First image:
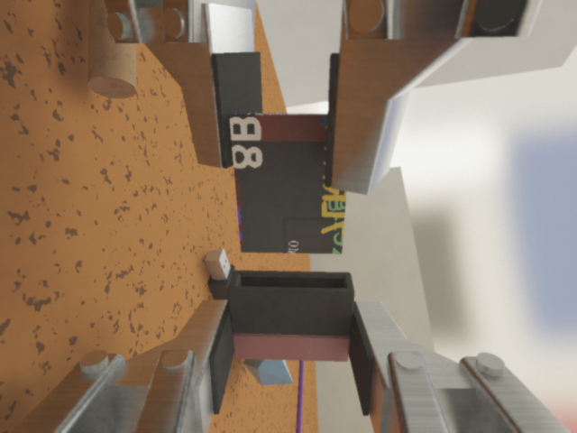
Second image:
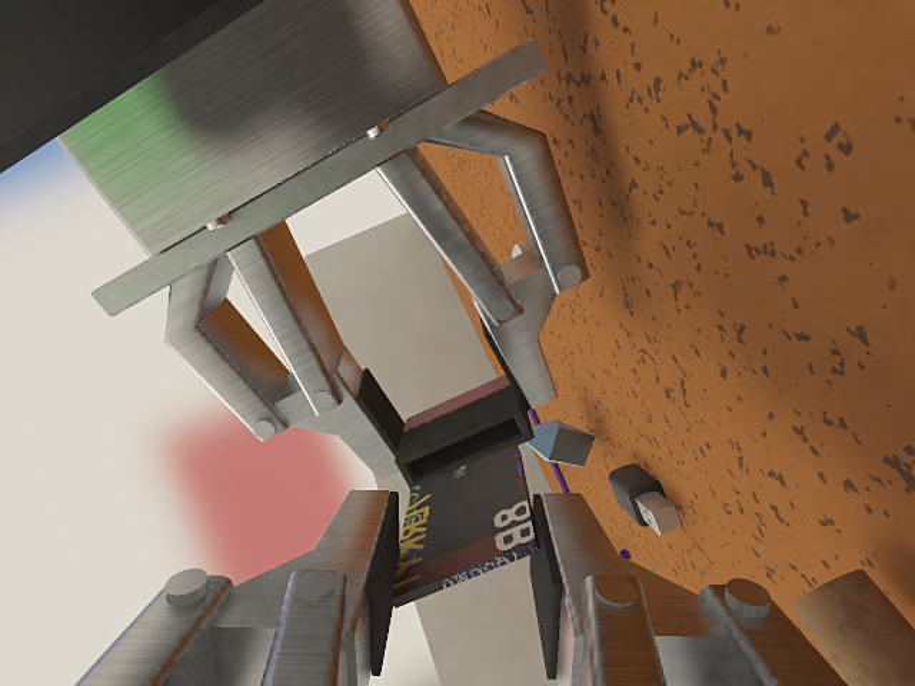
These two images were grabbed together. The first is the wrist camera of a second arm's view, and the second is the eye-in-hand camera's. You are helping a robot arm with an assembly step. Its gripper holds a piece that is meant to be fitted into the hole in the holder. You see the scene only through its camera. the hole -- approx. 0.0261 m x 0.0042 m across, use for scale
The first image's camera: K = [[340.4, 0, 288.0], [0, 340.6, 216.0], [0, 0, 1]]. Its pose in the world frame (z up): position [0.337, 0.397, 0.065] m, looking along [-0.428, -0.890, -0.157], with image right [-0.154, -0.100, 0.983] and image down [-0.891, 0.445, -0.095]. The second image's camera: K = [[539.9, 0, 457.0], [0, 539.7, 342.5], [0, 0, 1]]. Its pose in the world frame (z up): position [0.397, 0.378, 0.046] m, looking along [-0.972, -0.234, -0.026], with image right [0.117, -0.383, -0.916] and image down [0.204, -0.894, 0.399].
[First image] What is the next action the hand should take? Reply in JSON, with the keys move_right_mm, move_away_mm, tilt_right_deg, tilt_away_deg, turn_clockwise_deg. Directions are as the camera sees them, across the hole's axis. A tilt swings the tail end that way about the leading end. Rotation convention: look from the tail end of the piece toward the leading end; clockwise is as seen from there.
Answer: {"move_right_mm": 0.0, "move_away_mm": -0.7, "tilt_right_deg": 0, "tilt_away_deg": 0, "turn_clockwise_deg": 0}
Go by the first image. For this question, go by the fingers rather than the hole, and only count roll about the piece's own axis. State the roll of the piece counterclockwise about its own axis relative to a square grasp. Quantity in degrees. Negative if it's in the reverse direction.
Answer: +26.2
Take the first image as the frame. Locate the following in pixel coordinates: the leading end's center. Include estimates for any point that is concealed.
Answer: x=291, y=251
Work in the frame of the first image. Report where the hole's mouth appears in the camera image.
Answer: x=291, y=280
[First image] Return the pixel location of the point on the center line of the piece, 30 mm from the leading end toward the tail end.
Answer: x=290, y=124
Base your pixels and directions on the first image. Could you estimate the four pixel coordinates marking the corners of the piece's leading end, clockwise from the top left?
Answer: x=242, y=248, x=341, y=249, x=341, y=254, x=240, y=253
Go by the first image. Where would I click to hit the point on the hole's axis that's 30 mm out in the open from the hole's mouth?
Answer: x=290, y=163
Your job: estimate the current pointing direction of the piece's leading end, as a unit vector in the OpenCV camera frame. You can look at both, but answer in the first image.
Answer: [0.01, 0.89, 0.45]
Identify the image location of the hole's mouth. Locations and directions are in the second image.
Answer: x=463, y=449
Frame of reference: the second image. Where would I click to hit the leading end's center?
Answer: x=465, y=470
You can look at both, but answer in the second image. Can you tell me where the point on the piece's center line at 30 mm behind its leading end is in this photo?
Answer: x=463, y=566
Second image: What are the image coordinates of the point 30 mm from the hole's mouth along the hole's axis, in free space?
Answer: x=462, y=531
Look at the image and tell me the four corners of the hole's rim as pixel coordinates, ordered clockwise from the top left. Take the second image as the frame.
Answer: x=406, y=465, x=514, y=418, x=522, y=434, x=415, y=480
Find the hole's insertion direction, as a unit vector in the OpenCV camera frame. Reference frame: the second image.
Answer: [0.02, -0.26, 0.97]
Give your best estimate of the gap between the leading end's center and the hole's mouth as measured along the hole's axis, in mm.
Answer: 8 mm
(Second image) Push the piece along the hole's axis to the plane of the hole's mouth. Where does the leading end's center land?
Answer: x=465, y=452
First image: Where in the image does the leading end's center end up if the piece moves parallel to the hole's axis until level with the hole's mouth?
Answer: x=291, y=278
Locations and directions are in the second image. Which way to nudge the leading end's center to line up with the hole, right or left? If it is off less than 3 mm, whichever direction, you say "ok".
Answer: ok
